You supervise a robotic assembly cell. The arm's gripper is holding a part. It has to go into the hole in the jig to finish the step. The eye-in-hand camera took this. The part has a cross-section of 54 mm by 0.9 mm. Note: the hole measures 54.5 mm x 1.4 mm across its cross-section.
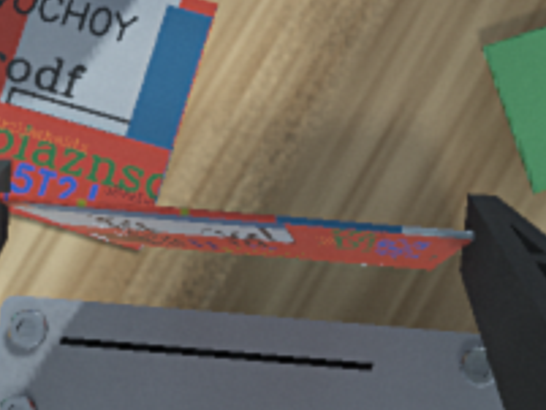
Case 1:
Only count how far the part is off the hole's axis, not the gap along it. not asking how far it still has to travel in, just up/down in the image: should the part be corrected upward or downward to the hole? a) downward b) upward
a
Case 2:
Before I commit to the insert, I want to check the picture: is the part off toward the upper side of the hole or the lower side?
It's off toward the upper side in the picture.
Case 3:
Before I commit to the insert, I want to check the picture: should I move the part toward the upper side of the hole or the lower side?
Move it toward the lower side in the picture.
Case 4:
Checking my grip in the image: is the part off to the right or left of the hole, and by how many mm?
Right, 10.3 mm
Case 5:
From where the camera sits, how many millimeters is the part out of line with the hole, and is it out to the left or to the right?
10.3 mm, to the right
